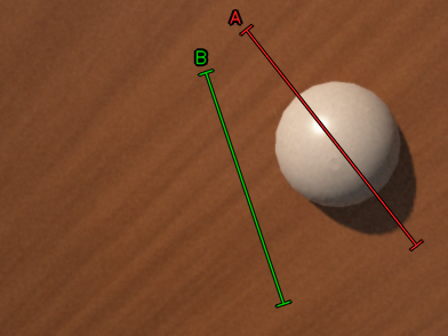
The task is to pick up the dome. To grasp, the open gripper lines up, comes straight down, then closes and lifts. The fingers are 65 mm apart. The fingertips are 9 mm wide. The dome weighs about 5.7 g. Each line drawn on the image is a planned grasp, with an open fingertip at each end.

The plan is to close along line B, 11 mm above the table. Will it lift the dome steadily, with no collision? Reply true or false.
false
